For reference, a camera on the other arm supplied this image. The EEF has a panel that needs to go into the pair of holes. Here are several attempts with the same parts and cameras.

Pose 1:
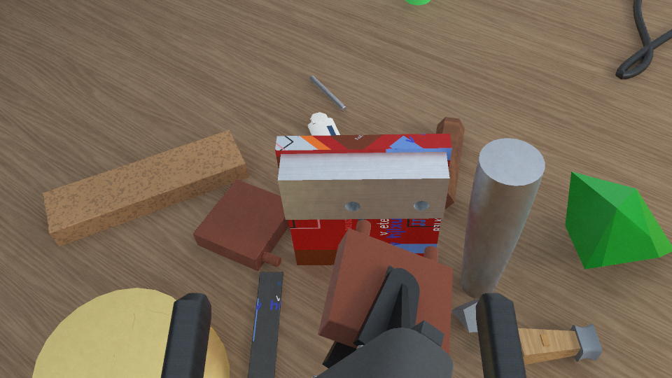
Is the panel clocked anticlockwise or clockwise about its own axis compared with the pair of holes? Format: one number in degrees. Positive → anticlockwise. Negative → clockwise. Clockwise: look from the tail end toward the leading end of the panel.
-23
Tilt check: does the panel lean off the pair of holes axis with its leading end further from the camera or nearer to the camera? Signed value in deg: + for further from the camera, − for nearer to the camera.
7
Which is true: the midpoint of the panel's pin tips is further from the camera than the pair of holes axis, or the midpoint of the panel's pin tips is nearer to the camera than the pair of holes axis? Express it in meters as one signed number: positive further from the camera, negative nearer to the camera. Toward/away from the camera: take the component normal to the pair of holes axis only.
-0.007
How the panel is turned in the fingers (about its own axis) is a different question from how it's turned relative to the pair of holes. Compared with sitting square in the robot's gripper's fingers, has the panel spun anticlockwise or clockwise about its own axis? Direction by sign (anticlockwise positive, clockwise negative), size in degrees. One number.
11
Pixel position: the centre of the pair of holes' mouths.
(386, 206)
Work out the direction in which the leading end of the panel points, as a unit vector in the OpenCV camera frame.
[0.17, -0.69, 0.70]
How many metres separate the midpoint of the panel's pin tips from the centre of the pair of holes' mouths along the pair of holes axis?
0.025 m

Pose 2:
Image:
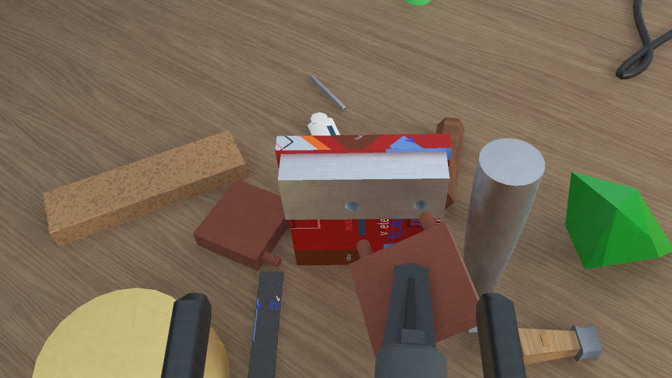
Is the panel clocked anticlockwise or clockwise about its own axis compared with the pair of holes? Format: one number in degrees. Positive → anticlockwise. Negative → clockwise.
22
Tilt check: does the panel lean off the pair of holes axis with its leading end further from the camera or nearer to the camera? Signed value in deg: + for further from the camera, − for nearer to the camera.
-4
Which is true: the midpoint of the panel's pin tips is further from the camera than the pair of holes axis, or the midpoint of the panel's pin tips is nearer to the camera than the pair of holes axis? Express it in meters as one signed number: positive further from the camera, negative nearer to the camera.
0.006
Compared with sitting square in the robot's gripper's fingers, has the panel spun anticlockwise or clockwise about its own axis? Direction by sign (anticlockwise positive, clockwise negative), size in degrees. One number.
22
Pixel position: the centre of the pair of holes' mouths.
(386, 206)
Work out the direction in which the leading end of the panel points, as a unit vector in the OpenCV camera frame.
[-0.24, -0.78, 0.58]
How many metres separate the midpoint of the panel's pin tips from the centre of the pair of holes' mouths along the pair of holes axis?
0.010 m

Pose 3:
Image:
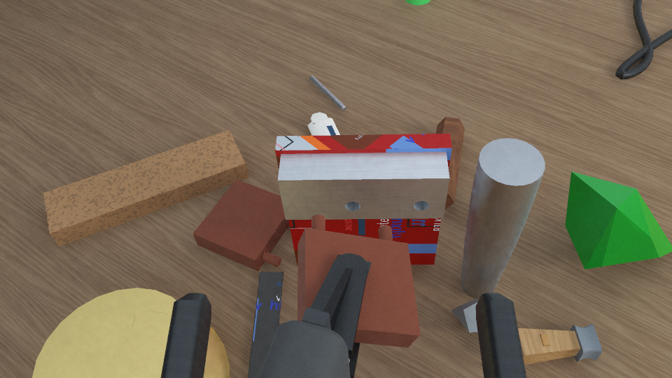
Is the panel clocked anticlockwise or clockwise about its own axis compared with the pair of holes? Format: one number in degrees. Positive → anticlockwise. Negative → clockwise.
-20
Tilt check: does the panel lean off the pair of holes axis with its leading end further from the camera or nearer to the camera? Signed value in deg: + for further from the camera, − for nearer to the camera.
0
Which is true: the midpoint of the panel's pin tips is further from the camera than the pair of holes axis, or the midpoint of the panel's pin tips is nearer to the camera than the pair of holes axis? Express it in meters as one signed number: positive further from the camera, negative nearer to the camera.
-0.002
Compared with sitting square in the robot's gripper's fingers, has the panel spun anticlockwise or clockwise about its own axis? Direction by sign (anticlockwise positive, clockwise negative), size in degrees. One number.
-20
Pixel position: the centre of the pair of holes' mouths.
(386, 206)
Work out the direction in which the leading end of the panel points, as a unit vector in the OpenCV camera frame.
[-0.04, -0.78, 0.63]
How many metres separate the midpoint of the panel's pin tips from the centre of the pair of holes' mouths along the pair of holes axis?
0.012 m

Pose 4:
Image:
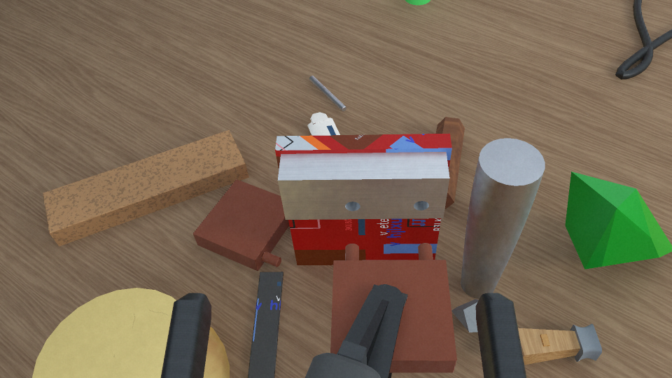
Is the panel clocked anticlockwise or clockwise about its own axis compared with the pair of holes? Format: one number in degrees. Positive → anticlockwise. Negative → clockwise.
0
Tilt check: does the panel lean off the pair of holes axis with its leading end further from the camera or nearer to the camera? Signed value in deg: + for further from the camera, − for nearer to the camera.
0
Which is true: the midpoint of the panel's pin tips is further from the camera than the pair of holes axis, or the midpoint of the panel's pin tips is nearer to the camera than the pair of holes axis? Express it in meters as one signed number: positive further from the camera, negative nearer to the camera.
0.000
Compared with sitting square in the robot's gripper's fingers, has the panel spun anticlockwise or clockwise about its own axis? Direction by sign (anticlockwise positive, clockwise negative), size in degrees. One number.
0
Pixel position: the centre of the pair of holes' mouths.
(386, 206)
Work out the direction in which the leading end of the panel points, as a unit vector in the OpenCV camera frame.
[0.02, -0.77, 0.63]
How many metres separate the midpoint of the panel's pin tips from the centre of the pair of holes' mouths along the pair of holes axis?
0.025 m

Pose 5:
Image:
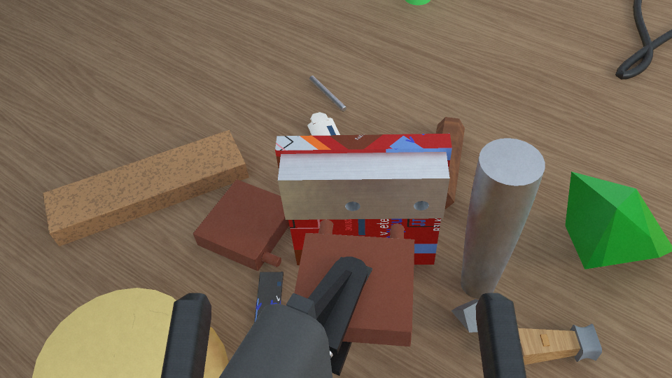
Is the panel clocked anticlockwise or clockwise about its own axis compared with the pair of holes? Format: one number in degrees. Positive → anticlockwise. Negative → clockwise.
0
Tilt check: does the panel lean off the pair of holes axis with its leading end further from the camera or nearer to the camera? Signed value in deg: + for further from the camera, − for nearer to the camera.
3
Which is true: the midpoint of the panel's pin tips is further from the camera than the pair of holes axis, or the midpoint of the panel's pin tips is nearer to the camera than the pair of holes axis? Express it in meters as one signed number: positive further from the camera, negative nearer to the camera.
-0.002
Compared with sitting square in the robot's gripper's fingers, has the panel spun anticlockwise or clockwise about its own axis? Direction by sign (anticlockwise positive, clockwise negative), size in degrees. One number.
0
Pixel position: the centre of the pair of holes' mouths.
(386, 206)
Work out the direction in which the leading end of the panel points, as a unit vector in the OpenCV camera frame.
[0.10, -0.74, 0.67]
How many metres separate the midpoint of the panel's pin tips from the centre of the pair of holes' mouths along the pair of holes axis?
0.013 m

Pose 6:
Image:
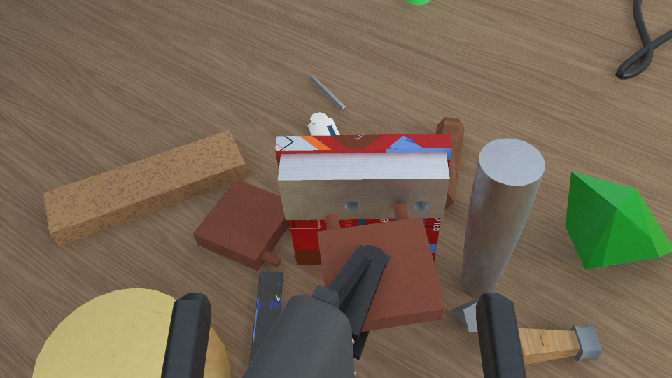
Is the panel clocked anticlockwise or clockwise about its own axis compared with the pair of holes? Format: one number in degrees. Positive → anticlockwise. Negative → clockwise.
0
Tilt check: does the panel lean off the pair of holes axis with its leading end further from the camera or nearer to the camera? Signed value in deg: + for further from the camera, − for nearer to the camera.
-5
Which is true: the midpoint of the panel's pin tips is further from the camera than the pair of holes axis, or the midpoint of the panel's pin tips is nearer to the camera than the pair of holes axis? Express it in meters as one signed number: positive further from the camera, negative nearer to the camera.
-0.001
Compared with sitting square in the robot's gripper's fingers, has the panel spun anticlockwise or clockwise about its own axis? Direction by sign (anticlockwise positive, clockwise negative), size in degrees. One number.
0
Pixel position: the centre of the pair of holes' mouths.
(386, 206)
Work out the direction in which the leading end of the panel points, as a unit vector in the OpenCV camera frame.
[-0.14, -0.81, 0.56]
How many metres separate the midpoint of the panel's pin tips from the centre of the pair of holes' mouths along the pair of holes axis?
0.003 m

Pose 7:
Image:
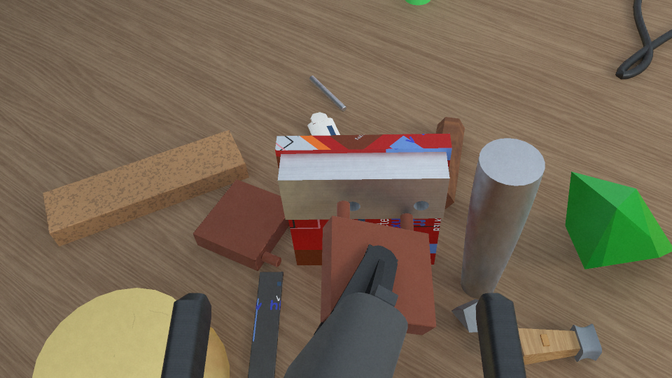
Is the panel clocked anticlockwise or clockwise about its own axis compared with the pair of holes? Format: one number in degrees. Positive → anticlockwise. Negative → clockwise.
-24
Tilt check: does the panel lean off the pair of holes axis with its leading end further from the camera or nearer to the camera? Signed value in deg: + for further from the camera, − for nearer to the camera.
-8
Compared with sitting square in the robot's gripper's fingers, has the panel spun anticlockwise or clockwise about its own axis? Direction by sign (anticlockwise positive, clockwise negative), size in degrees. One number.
0
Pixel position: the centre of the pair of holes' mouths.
(386, 206)
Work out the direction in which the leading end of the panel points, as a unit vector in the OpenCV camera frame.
[0.00, -0.86, 0.52]
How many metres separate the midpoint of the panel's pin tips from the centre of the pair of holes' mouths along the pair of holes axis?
0.002 m

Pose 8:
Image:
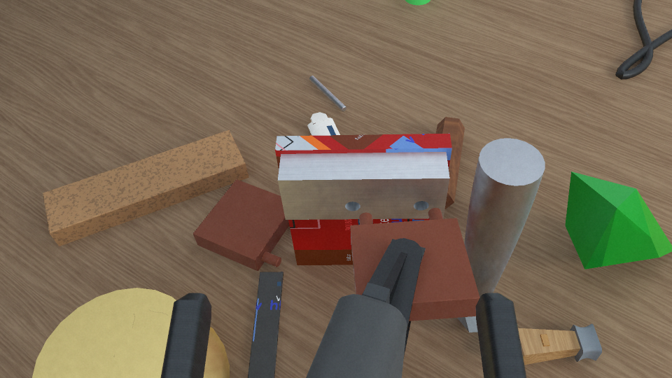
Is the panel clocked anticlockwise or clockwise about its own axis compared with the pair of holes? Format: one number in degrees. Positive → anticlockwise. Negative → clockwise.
0
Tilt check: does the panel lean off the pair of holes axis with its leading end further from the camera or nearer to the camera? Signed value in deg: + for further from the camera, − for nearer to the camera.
8
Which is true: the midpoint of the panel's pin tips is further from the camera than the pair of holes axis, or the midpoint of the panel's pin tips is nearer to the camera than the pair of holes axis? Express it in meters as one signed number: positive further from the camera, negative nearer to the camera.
0.001
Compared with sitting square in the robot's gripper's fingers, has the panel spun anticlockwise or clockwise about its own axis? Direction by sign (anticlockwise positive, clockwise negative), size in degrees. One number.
0
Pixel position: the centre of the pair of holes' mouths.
(386, 206)
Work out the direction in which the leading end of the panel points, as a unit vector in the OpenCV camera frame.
[-0.06, -0.67, 0.74]
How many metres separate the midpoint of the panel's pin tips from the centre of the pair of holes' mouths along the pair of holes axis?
0.005 m
